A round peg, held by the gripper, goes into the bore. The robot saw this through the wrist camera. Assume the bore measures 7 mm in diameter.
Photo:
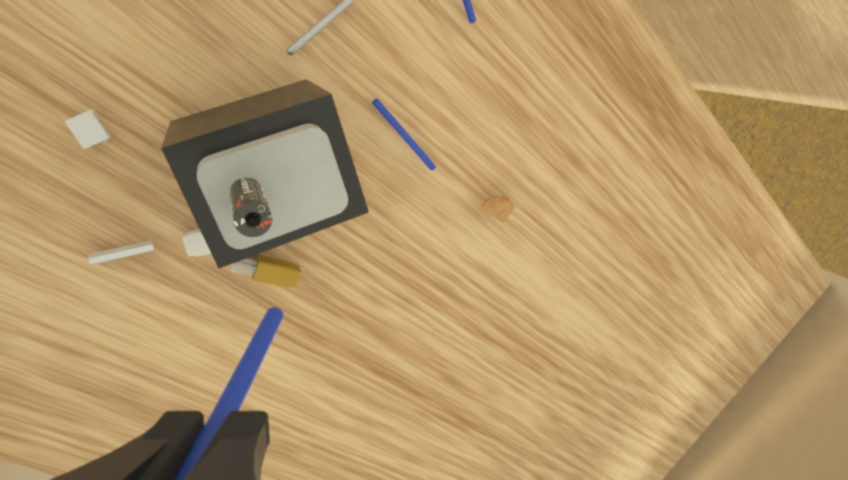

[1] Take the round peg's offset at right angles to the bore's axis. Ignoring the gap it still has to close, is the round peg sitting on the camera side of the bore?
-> No

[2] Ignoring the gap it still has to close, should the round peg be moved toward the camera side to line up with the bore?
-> Yes

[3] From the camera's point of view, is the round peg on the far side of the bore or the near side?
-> The far side

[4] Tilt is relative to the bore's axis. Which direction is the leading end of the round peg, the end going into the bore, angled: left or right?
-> right

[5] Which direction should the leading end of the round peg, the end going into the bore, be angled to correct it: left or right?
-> left
